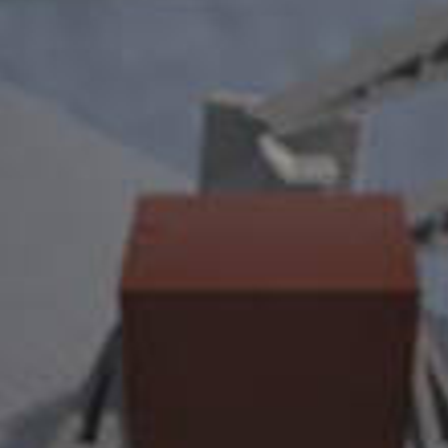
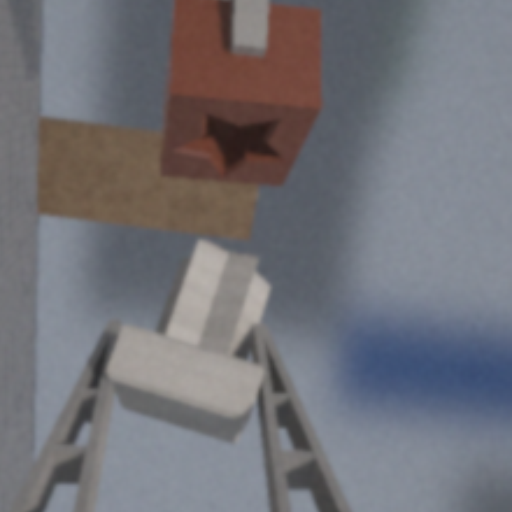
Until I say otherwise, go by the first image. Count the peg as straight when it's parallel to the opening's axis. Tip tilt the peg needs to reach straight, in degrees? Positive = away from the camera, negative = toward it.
+16°

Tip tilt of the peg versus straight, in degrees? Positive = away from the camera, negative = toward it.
-16°

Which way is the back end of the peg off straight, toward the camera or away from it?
Away from the camera, by 16°.

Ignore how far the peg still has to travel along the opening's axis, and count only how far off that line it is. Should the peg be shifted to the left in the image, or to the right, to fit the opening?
It should be shifted to the left.
